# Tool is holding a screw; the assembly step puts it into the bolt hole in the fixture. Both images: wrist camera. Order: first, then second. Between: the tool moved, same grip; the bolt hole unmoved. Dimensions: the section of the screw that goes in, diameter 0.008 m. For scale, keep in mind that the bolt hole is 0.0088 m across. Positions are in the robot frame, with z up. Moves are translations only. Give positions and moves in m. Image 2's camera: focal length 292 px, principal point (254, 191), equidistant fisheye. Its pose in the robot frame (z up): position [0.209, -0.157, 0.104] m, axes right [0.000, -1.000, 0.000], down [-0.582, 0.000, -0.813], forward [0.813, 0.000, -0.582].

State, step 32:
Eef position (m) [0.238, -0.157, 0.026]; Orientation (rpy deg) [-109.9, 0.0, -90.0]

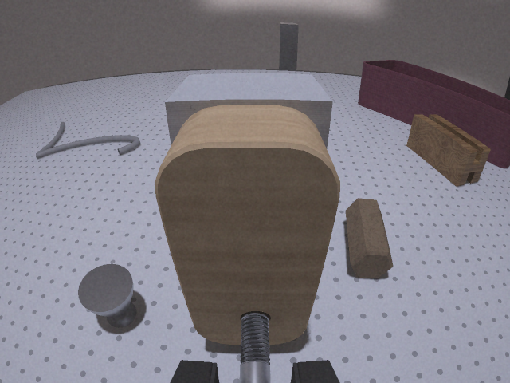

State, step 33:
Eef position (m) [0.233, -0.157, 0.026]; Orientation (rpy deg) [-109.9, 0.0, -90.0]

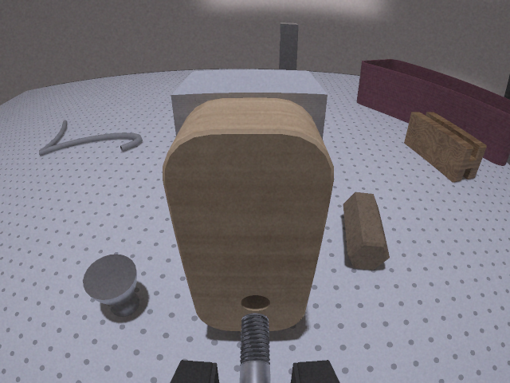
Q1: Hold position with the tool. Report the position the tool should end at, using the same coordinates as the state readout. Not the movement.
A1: [0.233, -0.157, 0.026]
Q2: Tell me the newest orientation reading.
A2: [-109.9, 0.0, -90.0]
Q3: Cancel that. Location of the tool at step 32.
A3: [0.238, -0.157, 0.026]
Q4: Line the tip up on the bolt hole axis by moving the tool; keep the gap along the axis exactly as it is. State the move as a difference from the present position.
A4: [0.000, 0.000, 0.000]
